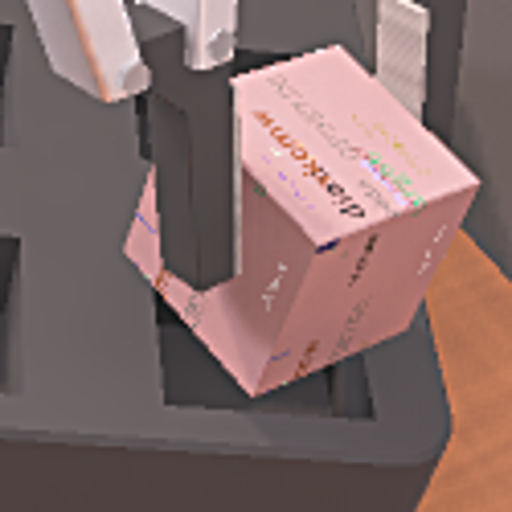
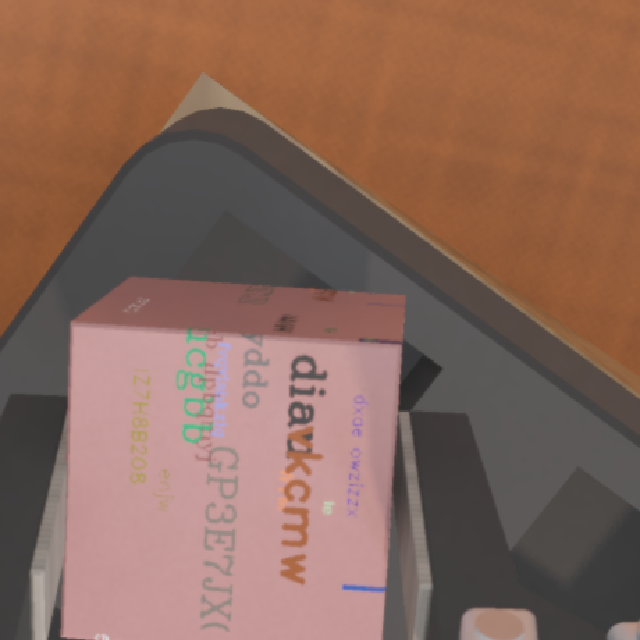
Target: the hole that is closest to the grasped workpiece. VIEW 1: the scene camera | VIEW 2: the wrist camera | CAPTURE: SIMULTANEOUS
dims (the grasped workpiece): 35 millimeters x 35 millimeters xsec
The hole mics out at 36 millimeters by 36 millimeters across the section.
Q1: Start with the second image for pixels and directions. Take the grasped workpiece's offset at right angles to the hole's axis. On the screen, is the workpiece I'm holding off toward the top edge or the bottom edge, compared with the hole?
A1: bottom
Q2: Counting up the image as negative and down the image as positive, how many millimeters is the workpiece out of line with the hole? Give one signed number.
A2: +1 mm
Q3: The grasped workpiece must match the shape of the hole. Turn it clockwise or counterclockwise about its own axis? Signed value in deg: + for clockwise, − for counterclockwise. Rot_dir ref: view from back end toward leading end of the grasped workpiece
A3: 33
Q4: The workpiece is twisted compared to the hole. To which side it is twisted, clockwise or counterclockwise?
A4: Counterclockwise
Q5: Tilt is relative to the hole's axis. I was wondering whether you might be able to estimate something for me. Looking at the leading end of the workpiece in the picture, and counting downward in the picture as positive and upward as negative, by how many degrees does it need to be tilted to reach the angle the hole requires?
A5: -2°
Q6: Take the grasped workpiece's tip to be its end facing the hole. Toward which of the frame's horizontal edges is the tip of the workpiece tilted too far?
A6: Toward the bottom edge
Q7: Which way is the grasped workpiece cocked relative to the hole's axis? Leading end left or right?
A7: right
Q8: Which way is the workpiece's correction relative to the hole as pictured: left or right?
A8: Left
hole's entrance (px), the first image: x=259, y=331
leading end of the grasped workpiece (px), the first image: x=265, y=291
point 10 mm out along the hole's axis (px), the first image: x=273, y=292
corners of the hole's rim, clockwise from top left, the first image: x=149, y=248, x=345, y=265, x=376, y=420, x=164, y=405
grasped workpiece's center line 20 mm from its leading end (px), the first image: x=300, y=207
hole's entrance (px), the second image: x=256, y=395
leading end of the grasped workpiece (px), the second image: x=260, y=419
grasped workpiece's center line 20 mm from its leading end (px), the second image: x=243, y=458
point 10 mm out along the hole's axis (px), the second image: x=251, y=414
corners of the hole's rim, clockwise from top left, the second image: x=225, y=209, x=443, y=368, x=285, y=573, x=70, y=422
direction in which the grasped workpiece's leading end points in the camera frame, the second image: [0.05, -0.17, 0.98]
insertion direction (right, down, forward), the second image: [0.00, -0.20, 0.98]
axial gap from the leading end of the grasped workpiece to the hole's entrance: 10 mm
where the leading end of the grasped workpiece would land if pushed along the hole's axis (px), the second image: x=264, y=400
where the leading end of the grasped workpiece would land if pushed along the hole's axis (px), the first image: x=251, y=331
